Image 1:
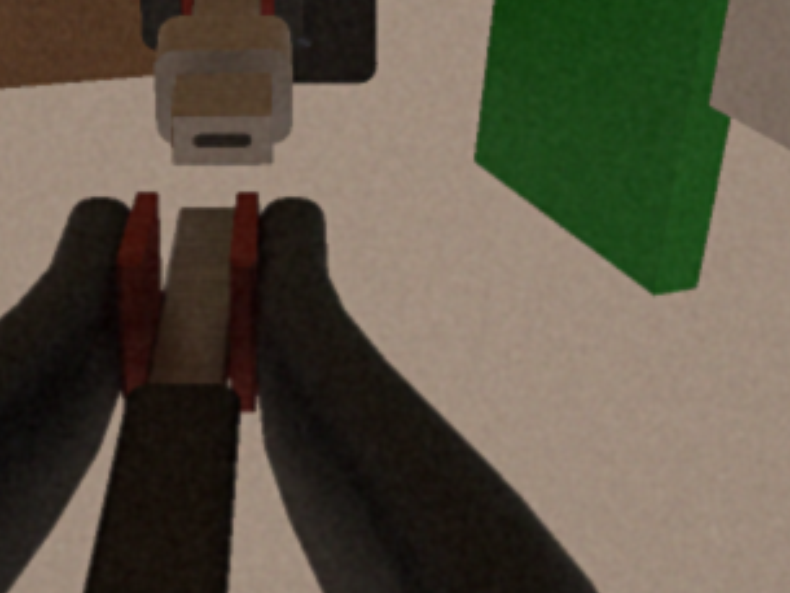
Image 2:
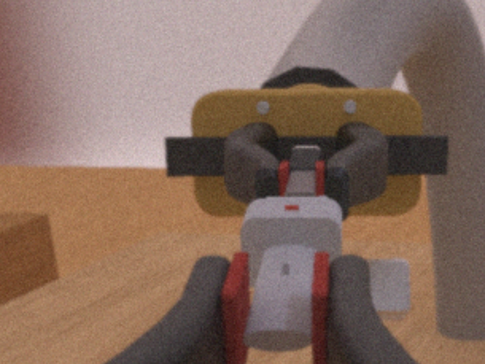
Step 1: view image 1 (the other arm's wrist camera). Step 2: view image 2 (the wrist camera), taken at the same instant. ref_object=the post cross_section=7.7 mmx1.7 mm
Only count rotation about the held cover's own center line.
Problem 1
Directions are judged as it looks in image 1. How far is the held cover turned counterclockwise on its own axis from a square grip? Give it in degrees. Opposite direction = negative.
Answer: 0
